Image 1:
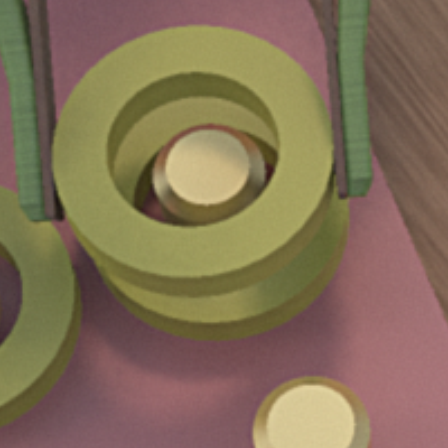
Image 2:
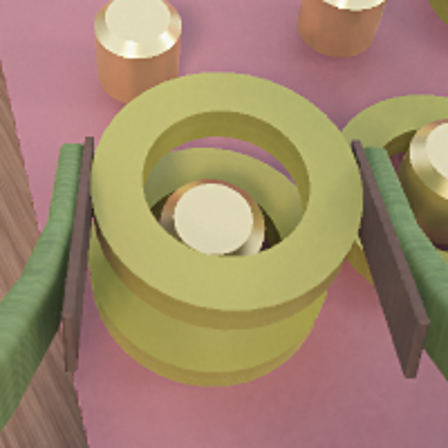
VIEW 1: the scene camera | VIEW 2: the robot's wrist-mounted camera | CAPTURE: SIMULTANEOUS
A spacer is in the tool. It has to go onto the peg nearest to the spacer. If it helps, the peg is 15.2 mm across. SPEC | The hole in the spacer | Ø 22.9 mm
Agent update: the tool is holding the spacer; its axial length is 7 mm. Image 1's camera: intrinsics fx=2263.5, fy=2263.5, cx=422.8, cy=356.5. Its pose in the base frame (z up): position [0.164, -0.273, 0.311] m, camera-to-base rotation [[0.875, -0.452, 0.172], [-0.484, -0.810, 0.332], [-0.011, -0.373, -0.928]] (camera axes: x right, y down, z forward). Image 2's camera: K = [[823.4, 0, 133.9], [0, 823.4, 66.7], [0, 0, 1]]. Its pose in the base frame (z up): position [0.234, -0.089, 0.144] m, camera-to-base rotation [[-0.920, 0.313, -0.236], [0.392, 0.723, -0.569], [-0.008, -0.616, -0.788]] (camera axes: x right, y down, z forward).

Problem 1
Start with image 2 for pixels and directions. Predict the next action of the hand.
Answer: It's lined up and straight, so slide it straight on.
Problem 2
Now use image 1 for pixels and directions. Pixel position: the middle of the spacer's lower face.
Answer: [198, 172]
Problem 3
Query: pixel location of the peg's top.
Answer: [207, 166]
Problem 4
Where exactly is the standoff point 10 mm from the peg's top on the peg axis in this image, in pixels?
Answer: [200, 132]
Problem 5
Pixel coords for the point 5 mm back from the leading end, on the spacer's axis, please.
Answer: [194, 155]
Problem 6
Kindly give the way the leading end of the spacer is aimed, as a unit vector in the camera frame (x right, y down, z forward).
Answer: [0.01, 0.37, 0.93]
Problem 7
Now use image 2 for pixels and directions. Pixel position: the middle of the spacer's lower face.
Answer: [221, 203]
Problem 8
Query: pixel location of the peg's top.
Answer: [213, 218]
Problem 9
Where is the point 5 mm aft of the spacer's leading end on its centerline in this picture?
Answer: [224, 186]
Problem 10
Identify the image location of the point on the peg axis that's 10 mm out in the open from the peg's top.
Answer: [218, 183]
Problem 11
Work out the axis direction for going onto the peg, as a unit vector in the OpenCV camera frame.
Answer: [0.01, 0.62, 0.79]
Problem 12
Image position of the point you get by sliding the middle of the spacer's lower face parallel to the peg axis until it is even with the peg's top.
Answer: [221, 209]
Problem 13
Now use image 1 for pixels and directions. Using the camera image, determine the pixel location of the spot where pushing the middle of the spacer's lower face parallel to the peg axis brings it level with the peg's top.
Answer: [199, 177]
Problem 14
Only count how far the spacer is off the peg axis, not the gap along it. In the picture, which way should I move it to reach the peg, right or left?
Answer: right
